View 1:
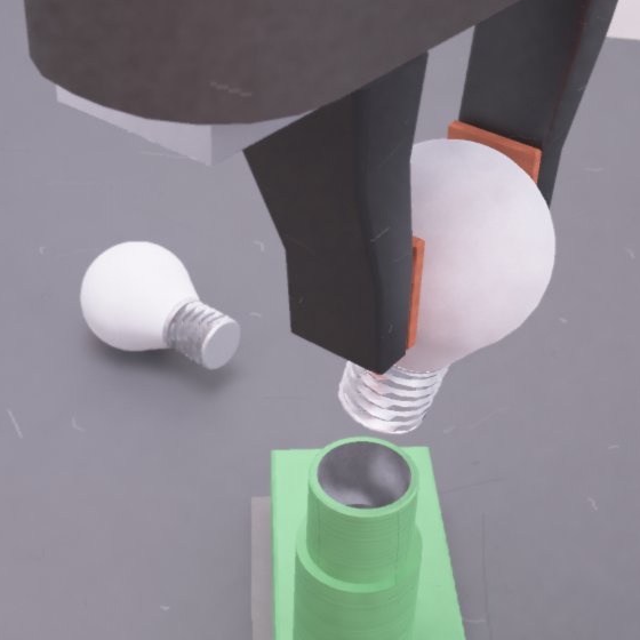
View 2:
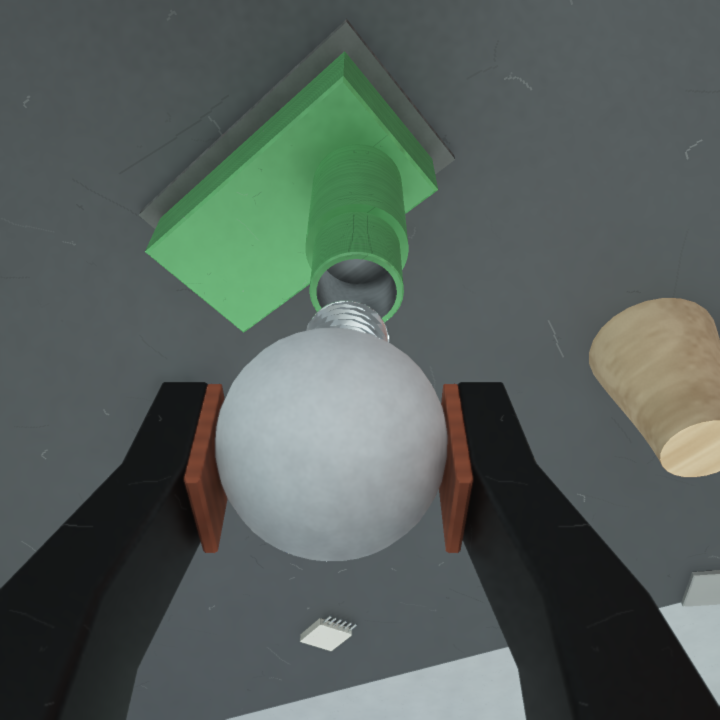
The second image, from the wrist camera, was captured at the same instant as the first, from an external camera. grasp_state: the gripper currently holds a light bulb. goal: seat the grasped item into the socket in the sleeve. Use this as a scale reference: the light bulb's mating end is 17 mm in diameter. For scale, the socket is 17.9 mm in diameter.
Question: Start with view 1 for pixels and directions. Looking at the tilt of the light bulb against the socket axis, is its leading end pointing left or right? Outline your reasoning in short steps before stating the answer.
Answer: Leading end at (381, 401)
50 mm back along its center line: (471, 186)
If it were straight, that would be at (401, 159)
The difference has a component of 71.9 px right
At about 6.35 px/mm, that's 71.9 / 6.35 = 11.3 mm
Its tail end leans asin(11.3 / 50) = 13° that way, so its leading end points left
=> left
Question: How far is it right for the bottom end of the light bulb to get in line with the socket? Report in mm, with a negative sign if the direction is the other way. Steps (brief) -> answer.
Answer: Leading end at (381, 401), socket at (364, 473)
Gap along the axis ≈ 17.5 mm
Pushed straight in, it lands at (376, 472)
Its miss has a component of 11.8 px right
Scale that way ≈ 5.29 px/mm
Offset = 11.8 / 5.29 = 2.2 mm
=> -2.2
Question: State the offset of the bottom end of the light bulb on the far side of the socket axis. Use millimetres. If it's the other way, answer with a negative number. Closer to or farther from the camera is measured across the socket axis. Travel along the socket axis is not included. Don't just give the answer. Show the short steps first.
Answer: View 1: leading end at (381, 401), socket at (364, 473)
View 2: leading end at (347, 337), socket at (356, 293)
Let g be the gap along the axis, d the offset away from view 1's camera, and s the offset to the right in view 1
s ≈ 2.2 mm
In view 1 it looks 13.0 mm out along the axis: 0.72 g + 0.7 d = 13.0
In view 2 it looks -1.8 mm across the axis (right is positive): -0.84 d - 0.54 s = -1.8
Solving: g = 17.3 mm, d = 0.7 mm
=> 0.7
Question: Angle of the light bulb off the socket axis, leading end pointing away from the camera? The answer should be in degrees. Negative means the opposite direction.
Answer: 5
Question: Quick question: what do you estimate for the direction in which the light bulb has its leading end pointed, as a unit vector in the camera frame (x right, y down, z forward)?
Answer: [-0.28, 0.77, 0.57]
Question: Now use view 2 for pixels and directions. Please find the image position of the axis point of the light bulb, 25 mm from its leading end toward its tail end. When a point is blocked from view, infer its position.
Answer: (338, 399)
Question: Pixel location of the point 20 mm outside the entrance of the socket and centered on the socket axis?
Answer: (356, 351)
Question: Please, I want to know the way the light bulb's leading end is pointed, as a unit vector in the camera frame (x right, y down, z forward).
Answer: [0.04, -0.45, 0.89]
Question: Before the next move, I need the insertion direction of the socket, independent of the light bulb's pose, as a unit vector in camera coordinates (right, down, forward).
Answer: [0.00, -0.65, 0.76]
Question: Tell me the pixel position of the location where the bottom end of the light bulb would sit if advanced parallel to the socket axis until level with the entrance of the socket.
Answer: (348, 287)
